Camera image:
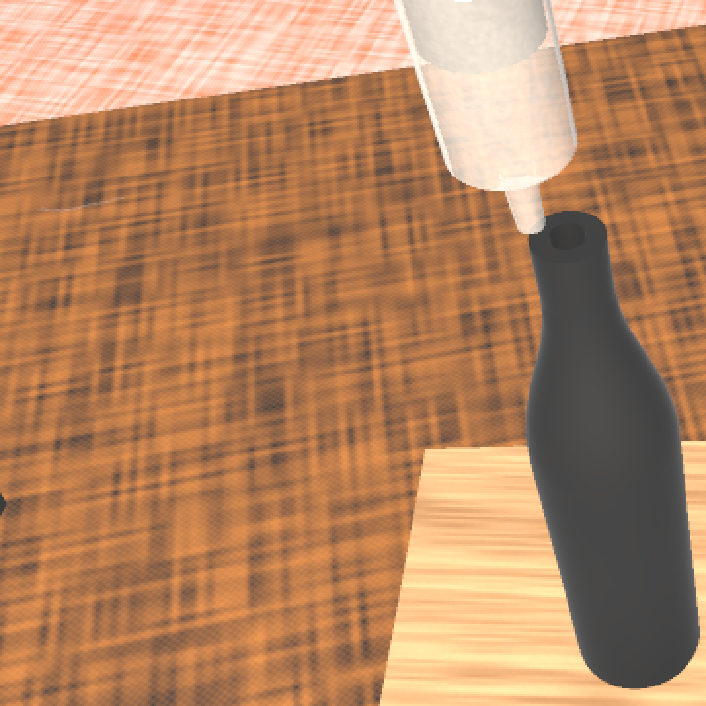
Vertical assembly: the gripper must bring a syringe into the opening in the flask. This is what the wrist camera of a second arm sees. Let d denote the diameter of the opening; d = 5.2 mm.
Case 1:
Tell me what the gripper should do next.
Move the syringe 4.3 mm right and 4.7 mm farther from the camera. Then guide it straight in.
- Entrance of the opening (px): (567, 236)
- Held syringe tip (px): (531, 224)
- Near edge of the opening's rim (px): (570, 249)
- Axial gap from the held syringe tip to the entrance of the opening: 7.0 mm
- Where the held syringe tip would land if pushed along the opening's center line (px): (539, 265)
